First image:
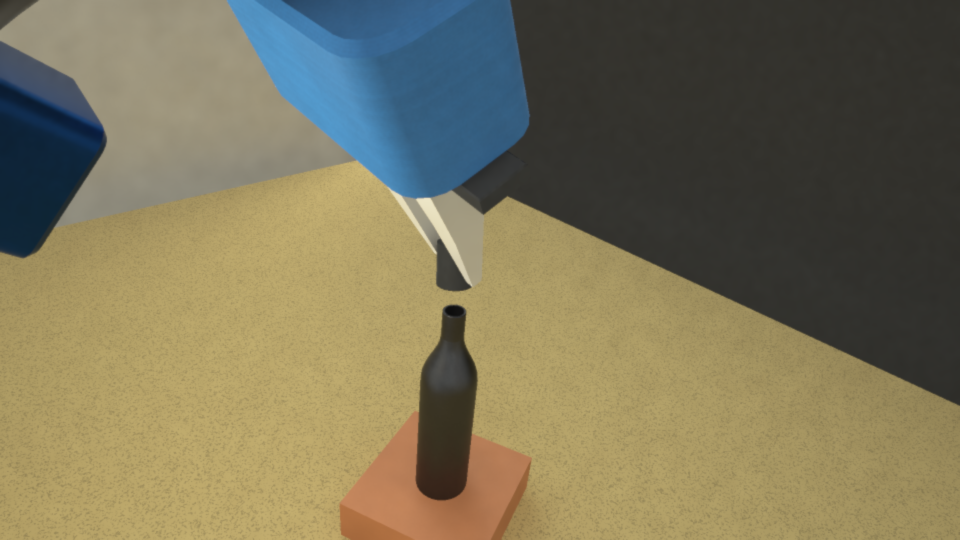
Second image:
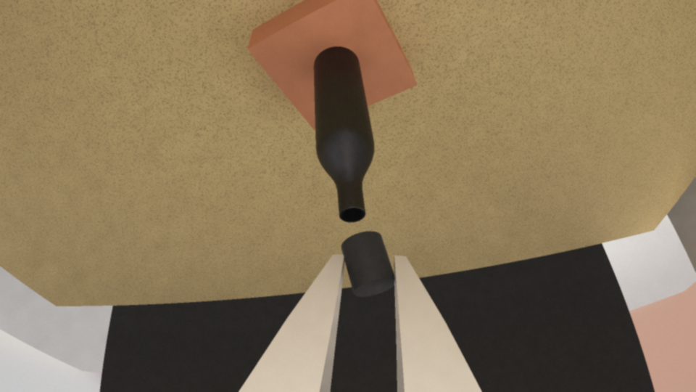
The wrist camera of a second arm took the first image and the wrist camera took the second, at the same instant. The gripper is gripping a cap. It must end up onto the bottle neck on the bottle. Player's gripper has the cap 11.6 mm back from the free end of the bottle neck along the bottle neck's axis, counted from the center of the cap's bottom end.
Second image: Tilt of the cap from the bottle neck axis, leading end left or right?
left
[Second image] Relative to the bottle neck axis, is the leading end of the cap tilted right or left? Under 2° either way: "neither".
left
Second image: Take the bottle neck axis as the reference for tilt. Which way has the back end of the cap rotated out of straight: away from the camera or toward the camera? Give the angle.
Away from the camera, 5.0°
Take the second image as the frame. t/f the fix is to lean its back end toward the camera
true
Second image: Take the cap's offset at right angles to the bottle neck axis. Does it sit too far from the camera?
Yes.
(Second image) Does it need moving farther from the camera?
No.
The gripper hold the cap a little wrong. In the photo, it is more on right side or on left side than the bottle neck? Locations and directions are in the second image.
Right side
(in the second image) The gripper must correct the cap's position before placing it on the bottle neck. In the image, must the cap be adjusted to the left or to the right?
To the left
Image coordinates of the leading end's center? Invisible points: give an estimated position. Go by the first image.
(454, 284)
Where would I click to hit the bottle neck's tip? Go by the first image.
(454, 310)
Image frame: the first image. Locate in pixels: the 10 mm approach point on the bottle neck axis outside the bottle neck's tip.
(456, 290)
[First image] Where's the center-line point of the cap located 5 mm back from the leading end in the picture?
(455, 273)
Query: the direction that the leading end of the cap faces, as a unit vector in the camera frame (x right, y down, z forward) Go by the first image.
[-0.04, 0.94, 0.34]
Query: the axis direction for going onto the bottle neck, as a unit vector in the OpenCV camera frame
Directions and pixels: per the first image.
[-0.09, 0.86, 0.50]
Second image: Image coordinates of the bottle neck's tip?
(352, 215)
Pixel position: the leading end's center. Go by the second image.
(361, 241)
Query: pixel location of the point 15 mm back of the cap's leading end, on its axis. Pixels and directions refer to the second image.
(372, 278)
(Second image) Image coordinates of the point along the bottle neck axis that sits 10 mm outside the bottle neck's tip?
(354, 237)
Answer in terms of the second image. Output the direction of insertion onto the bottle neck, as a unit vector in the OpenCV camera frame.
[-0.09, -0.79, 0.61]
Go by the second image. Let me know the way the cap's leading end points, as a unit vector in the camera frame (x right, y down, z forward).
[-0.25, -0.81, 0.53]
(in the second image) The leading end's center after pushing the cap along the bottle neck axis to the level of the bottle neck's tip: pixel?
(358, 216)
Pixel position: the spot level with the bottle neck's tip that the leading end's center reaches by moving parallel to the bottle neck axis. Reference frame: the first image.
(452, 307)
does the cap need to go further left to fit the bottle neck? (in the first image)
no
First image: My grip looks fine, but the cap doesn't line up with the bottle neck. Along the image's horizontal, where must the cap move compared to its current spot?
To the right of it.
